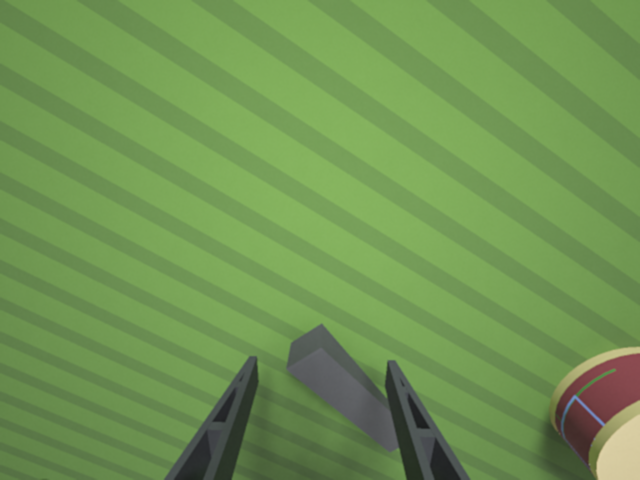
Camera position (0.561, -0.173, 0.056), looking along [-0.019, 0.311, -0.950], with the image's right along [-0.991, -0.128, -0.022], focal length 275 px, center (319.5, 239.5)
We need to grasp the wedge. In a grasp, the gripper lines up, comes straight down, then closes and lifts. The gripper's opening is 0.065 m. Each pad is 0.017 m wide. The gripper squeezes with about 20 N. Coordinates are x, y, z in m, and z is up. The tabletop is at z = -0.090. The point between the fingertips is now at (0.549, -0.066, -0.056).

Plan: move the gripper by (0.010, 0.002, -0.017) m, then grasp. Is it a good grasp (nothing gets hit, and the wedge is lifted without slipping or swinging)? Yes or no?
No
